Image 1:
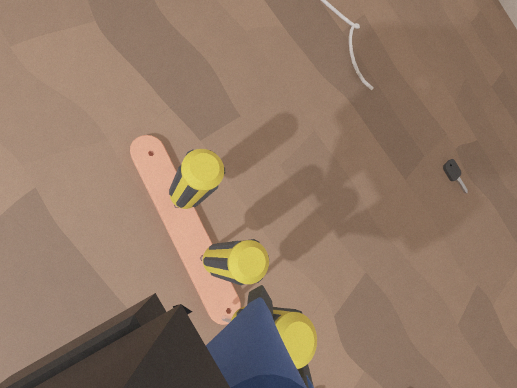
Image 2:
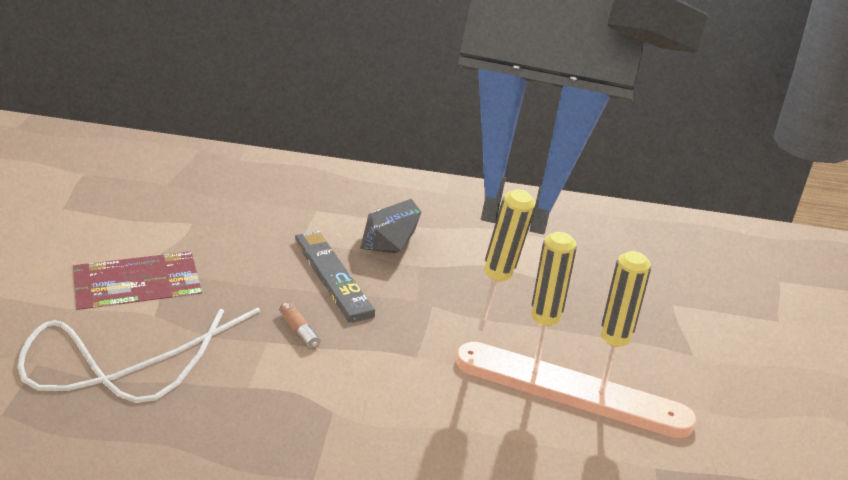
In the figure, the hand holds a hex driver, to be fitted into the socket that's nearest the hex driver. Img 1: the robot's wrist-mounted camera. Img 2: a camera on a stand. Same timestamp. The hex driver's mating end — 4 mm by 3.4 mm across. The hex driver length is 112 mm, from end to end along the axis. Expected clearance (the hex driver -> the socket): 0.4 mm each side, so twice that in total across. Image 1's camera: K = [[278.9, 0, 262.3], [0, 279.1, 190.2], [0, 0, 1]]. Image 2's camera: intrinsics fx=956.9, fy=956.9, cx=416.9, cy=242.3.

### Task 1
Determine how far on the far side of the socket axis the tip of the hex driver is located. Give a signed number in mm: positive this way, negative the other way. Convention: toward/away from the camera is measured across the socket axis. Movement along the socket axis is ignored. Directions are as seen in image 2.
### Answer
+6.9
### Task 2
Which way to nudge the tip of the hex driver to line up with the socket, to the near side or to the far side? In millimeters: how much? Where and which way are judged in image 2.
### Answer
Near side, 6.9 mm
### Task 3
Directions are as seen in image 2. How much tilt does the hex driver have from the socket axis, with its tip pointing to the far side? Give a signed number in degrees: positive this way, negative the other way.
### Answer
+4
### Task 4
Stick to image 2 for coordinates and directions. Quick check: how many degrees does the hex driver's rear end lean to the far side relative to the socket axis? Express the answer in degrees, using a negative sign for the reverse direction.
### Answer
-4
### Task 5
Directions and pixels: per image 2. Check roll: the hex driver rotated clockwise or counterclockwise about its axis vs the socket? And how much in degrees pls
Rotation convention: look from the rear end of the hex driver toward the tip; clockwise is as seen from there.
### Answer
Unclear from this view: somewhere between 31° clockwise and 12° counterclockwise. A closer look or another angle would help.
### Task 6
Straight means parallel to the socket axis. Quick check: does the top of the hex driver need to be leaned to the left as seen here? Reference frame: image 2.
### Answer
Yes.
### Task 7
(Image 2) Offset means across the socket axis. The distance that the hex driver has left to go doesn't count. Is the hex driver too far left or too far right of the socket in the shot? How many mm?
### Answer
Right, 4.2 mm
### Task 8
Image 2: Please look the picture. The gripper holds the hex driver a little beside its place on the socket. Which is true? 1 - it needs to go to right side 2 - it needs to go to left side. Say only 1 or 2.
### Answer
2
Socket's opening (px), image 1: (228, 310)
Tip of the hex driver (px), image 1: (224, 317)
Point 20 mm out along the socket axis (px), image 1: (236, 315)
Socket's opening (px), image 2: (470, 352)
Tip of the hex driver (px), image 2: (480, 329)
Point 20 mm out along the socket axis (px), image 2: (474, 329)
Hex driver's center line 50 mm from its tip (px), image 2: (497, 273)
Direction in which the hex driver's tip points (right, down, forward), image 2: [-0.18, 0.77, 0.61]
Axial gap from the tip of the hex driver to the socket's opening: 15.4 mm
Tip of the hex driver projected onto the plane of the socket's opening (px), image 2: (477, 347)
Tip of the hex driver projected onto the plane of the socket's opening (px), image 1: (218, 313)
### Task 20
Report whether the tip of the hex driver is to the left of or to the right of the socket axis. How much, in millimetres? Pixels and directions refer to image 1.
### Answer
Left, 7.9 mm
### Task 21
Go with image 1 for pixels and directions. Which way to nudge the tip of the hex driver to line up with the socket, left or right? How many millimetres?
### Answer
Right, 7.9 mm
